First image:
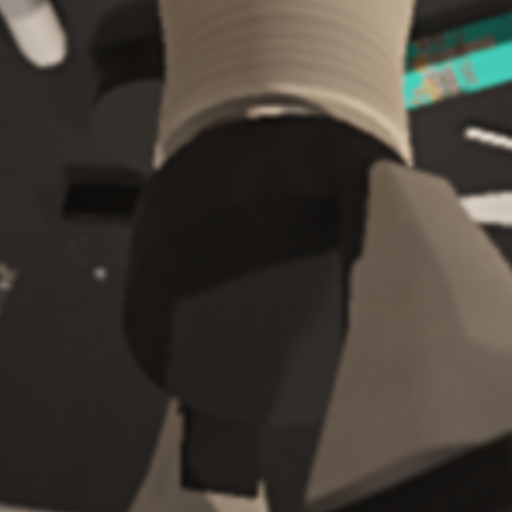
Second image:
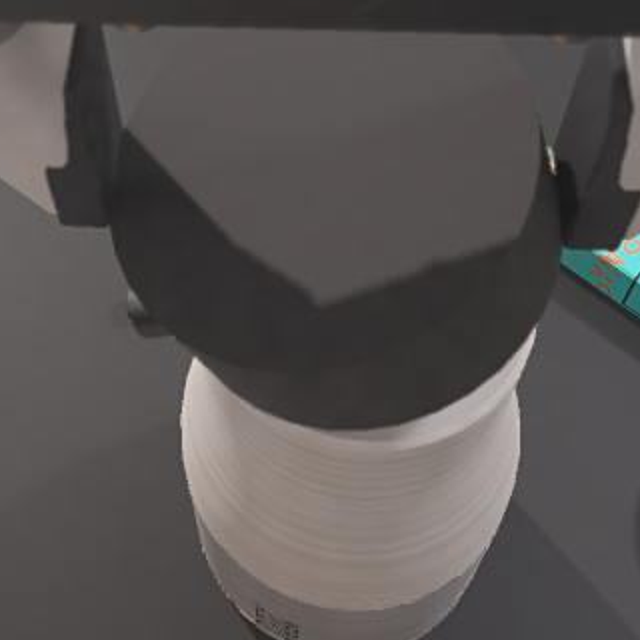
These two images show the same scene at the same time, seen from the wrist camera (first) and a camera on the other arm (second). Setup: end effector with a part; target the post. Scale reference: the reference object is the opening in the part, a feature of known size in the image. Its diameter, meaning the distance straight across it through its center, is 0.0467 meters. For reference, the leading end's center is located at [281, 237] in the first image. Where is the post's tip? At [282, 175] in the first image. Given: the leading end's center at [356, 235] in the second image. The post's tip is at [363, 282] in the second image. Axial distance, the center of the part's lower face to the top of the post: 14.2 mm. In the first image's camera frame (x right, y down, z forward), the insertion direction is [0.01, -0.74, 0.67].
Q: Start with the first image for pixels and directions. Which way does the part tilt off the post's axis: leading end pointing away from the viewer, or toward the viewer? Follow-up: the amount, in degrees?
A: away, 17°

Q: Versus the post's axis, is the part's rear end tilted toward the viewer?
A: yes

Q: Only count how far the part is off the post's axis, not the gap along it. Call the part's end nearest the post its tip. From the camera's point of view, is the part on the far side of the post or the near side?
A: The near side

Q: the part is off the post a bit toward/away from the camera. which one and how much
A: toward, 1.8 mm

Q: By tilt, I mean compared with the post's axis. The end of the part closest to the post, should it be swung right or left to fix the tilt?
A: It should be swung right.

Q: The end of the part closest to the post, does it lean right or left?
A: It leans left.

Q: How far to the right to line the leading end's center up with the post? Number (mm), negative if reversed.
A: 0.0
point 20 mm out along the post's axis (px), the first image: [280, 273]
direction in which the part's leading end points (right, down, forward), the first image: [-0.07, -0.51, 0.86]
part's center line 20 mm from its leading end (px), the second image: [310, 160]
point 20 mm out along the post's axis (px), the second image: [372, 208]
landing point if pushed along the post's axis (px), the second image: [351, 286]
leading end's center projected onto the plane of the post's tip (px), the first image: [282, 169]
